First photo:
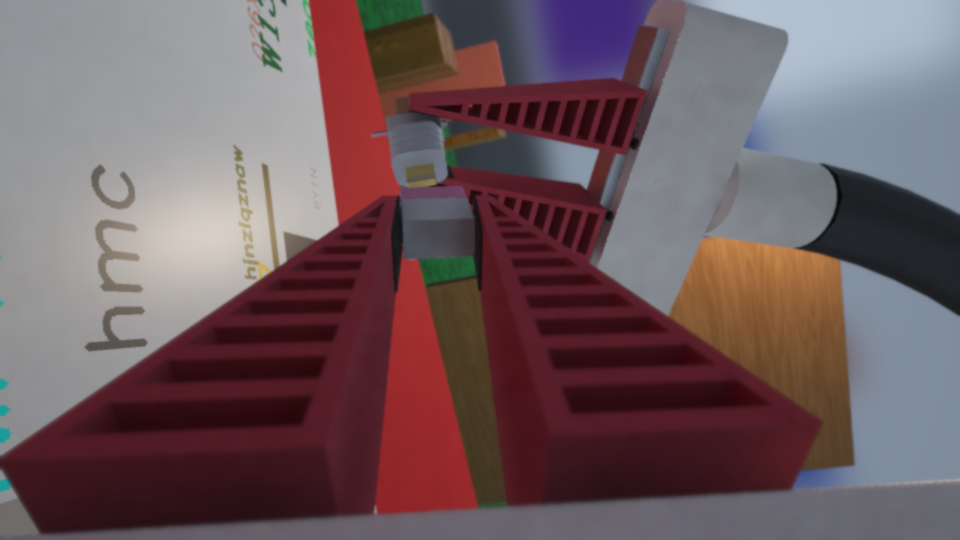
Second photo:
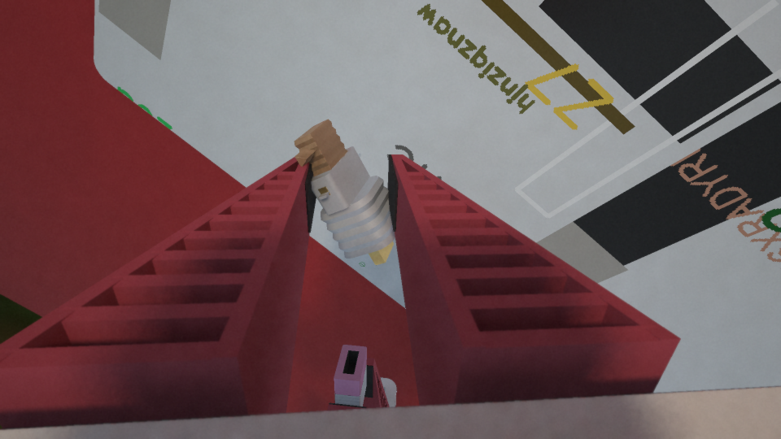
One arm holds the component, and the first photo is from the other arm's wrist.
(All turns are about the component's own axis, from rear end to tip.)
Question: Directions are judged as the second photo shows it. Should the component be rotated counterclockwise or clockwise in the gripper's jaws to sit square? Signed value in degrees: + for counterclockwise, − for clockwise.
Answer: +23
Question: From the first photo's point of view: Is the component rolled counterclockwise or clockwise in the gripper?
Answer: Counterclockwise
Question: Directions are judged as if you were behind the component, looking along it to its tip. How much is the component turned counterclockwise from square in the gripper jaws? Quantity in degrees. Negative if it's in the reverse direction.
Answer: -23
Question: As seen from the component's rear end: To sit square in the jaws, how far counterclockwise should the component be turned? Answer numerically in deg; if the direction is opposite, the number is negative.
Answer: +23
